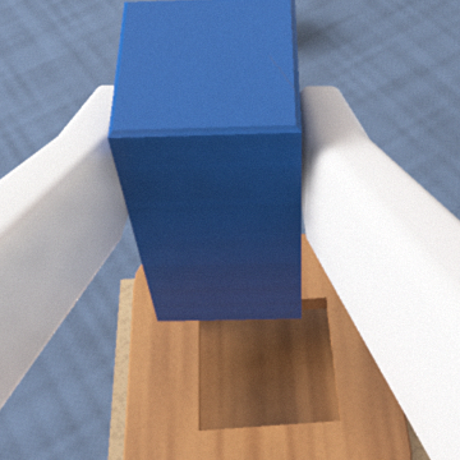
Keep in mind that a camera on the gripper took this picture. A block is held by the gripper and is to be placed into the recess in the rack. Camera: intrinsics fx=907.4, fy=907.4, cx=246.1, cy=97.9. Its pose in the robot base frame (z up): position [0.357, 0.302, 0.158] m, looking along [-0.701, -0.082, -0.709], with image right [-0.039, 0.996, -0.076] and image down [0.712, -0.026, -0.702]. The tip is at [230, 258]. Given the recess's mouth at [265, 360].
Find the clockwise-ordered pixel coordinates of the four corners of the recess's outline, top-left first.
[198, 306], [326, 297], [340, 420], [198, 430]
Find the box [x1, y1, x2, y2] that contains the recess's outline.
[198, 297, 340, 430]
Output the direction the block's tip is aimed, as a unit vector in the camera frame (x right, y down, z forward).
[0.05, 0.64, 0.77]
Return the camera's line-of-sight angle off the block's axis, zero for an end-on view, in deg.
30°
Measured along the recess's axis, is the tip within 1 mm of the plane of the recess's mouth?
no
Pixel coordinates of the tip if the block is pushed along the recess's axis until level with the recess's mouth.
[242, 334]
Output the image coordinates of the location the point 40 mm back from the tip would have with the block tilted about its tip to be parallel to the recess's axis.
[203, 82]
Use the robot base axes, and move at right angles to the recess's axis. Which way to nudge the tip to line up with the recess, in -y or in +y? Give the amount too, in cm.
+y, 0.44 cm
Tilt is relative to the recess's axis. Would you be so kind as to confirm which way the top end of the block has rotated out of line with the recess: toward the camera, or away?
Toward
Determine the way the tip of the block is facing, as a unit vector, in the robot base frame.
[-0.09, -0.03, -1.00]
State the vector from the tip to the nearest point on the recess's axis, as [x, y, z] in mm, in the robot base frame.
[5.2, 4.4, 0.0]
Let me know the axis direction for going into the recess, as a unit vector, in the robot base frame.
[0.00, 0.00, -1.00]
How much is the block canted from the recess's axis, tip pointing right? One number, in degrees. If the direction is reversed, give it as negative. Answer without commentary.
-1
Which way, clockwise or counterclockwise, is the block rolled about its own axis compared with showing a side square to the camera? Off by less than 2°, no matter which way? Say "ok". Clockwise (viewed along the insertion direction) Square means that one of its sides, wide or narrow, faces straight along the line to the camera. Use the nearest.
clockwise
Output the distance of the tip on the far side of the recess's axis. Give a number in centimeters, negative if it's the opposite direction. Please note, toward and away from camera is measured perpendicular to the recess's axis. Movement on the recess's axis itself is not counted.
+0.59
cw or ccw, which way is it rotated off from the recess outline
cw
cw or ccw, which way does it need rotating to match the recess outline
ccw
